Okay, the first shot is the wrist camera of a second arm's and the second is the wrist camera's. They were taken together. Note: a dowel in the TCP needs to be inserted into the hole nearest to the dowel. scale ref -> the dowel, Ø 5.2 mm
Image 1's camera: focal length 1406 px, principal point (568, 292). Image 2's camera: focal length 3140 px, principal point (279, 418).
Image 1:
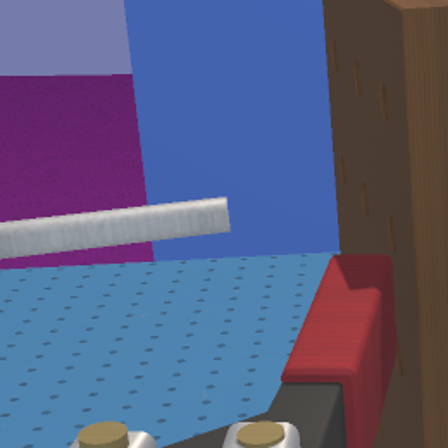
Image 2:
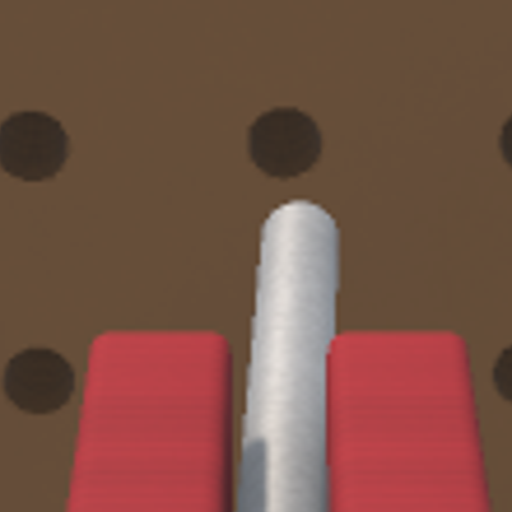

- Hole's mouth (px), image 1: (365, 200)
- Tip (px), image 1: (228, 214)
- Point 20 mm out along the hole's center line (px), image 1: (233, 213)
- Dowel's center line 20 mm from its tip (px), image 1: (88, 230)
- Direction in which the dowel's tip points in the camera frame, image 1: [0.96, -0.13, 0.23]
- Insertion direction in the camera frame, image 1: [0.94, -0.12, 0.30]
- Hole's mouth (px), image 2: (285, 144)
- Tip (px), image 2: (300, 237)
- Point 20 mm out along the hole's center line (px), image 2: (297, 234)
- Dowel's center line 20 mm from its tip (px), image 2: (292, 356)
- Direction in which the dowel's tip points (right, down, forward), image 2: [0.03, -0.43, 0.90]
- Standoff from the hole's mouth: 0.0207 m
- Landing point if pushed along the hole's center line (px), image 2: (286, 144)
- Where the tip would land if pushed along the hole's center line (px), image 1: (365, 200)
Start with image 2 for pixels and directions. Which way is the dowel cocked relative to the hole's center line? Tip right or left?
Right
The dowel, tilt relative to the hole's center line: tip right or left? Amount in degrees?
4° right
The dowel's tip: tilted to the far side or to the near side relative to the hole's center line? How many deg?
1° to the near side
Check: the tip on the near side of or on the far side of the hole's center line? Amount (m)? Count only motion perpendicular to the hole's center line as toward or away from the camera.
0.0000 m
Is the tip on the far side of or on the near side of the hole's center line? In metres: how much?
0.0000 m
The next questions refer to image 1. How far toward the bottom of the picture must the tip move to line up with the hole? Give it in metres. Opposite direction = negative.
0.0000
